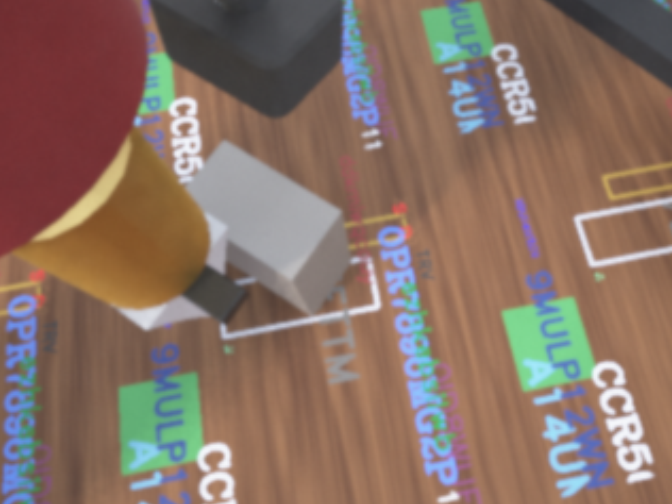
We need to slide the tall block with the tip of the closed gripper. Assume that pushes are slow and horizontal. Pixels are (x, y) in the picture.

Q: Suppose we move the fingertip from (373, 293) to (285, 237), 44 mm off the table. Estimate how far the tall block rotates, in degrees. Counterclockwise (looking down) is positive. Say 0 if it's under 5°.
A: 0

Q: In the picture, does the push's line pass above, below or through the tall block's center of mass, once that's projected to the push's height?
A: Through it

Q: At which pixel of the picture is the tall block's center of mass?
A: (271, 235)

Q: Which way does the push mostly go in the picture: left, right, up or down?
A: left
